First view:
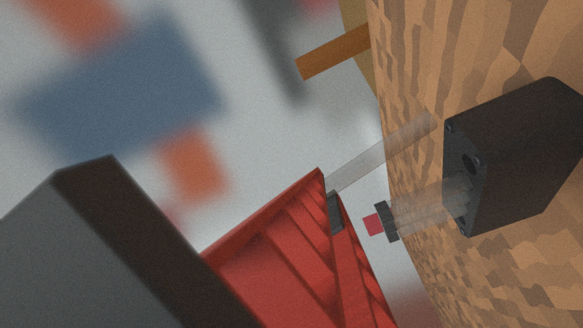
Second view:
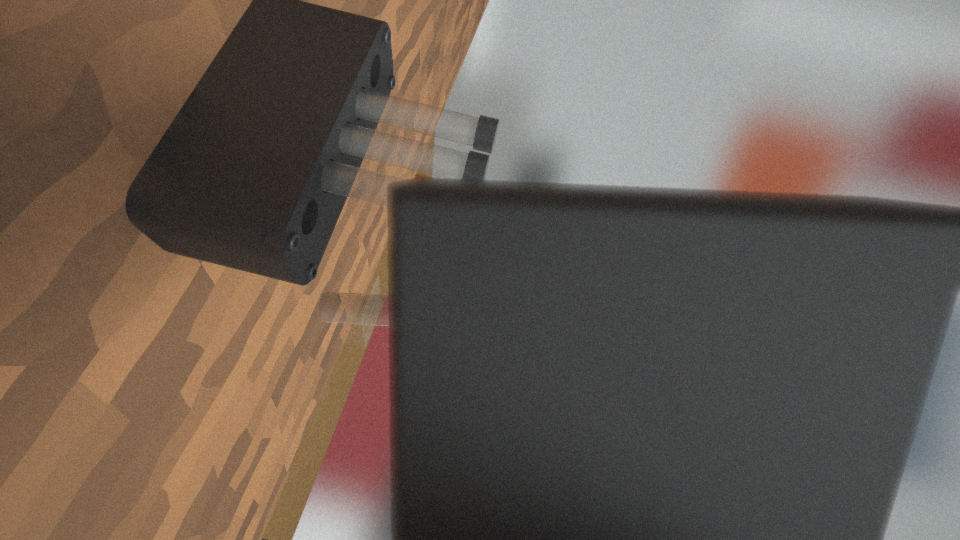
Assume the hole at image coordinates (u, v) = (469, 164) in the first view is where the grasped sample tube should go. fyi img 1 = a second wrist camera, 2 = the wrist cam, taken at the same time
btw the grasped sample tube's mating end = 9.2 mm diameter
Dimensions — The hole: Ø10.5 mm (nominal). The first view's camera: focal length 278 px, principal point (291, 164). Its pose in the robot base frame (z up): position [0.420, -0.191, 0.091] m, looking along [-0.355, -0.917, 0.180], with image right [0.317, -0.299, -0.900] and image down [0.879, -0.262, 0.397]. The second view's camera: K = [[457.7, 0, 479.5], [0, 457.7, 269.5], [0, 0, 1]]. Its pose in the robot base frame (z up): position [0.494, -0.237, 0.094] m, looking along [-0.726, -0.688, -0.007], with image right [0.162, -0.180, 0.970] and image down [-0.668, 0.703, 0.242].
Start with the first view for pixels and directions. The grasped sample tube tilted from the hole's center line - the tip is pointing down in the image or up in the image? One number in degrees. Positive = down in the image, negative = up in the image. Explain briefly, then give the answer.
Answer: Tip at (431, 118)
50 mm back along its center line: (336, 181)
If it were straight, that would be at (326, 164)
The difference has a component of 20.0 px down in the image
At about 2.12 px/mm, that's 20.0 / 2.12 = 9.4 mm
Its rear end leans asin(9.4 / 50) = 11° that way, so its tip points up in the image
Final answer: -11
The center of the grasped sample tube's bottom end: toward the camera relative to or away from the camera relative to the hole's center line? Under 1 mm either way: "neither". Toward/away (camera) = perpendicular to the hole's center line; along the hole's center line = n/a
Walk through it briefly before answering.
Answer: The first view: tip at (431, 118), hole at (469, 164)
The second view: tip at (324, 306), hole at (310, 217)
Let g be the gap along the axis, d the offset away from the first view's camera, and s the offset downward in the first view
s ≈ -24.8 mm
In the first view it looks 4.1 mm out along the axis: 0.94 g + 0.33 d + 0.03 s = 4.1
In the second view it looks 25.1 mm across the axis (down is positive): -0.54 d - 0.84 s = 25.1
Solving: g = 7.9 mm, d = -7.9 mm
Final answer: toward
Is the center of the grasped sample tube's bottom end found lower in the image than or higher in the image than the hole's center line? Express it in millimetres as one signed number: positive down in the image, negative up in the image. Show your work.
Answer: Tip at (431, 118), hole at (469, 164)
Gap along the axis ≈ 7.9 mm
Pushed straight in, it lands at (449, 111)
Its miss has a component of 56.9 px up in the image
Scale that way ≈ 2.3 px/mm
Offset = 56.9 / 2.3 = 24.7 mm
Final answer: -24.7
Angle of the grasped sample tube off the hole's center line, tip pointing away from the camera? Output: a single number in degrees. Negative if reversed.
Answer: -3
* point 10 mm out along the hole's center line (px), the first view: (446, 173)
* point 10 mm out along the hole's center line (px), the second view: (344, 225)
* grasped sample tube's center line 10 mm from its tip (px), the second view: (356, 308)
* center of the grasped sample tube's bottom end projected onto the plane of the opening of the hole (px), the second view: (299, 300)
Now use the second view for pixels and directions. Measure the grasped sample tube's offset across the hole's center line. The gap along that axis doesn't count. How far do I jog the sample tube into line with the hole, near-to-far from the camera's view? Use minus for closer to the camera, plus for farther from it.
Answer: -9.0 mm
